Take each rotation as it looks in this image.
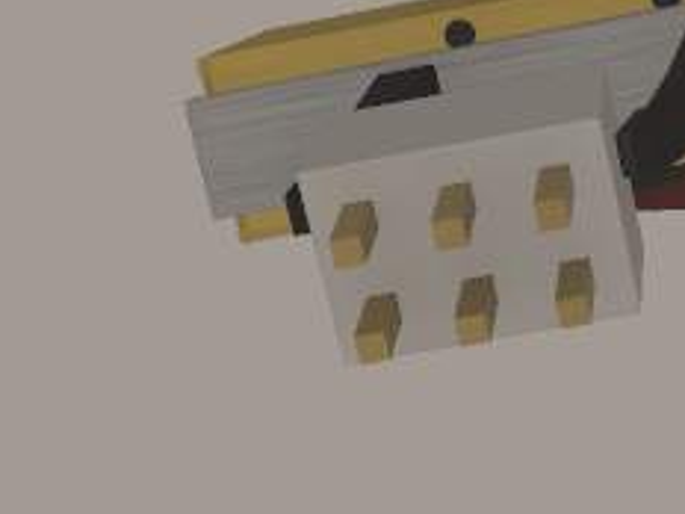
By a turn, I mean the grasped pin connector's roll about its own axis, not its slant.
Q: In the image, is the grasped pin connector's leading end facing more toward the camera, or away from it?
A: toward
